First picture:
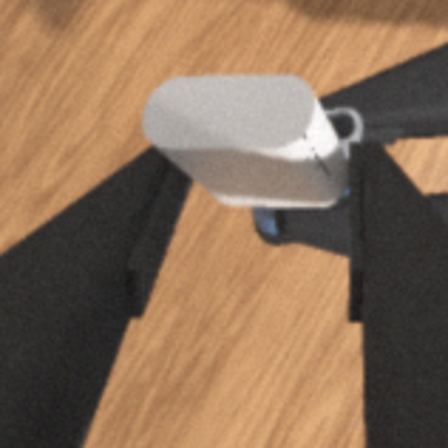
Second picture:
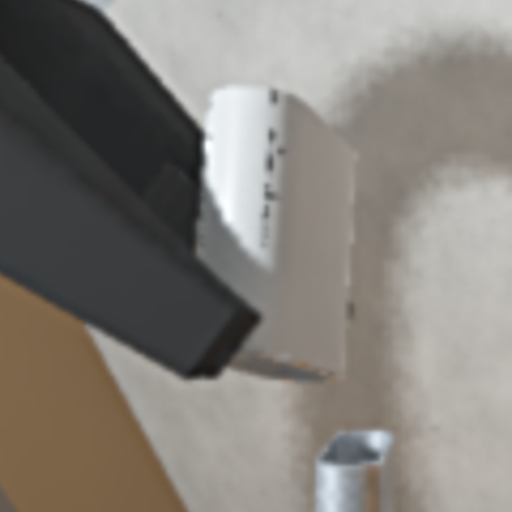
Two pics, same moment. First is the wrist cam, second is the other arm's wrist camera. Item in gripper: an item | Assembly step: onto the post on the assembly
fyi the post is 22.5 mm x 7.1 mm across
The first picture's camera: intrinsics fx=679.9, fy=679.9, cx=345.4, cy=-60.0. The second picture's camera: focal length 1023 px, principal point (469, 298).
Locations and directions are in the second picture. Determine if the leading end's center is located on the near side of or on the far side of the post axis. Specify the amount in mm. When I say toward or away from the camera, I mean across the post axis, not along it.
far side, 8.3 mm
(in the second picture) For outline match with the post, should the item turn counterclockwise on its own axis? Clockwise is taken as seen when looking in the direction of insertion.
yes
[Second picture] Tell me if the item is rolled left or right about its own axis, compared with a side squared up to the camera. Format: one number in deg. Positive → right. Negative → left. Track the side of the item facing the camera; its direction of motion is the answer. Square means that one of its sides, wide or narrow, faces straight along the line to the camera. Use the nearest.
-25
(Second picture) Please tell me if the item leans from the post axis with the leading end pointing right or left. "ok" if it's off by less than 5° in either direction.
ok
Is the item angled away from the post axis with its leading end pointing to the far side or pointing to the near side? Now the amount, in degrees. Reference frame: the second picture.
near side, 13°
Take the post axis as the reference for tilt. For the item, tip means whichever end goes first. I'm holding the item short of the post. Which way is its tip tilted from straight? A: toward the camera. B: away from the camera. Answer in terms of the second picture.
A
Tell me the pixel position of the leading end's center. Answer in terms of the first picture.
(279, 174)
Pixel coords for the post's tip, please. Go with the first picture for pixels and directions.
(307, 130)
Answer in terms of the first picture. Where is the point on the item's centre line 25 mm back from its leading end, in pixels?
(237, 123)
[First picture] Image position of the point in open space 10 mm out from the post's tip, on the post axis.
(307, 110)
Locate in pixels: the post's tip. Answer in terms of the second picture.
(357, 447)
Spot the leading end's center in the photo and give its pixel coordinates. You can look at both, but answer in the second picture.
(271, 369)
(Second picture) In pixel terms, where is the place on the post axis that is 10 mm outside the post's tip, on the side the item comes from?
(356, 358)
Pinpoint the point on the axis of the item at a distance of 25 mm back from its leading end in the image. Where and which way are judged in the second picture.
(284, 167)
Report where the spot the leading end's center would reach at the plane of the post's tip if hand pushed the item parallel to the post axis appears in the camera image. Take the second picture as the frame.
(272, 437)
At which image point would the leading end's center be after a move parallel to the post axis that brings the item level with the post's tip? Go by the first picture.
(280, 188)
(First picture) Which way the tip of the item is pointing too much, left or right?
It points too much to the right.
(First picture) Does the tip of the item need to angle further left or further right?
Further left
